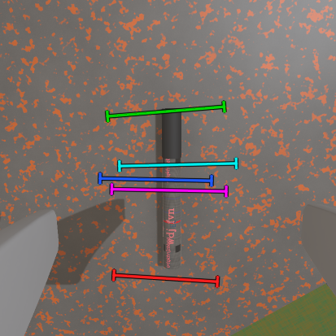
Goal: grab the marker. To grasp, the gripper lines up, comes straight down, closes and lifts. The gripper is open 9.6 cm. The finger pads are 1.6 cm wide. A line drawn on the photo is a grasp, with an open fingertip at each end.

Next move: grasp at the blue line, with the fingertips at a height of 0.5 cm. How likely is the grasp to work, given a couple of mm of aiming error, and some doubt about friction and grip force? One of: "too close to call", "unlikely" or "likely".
likely
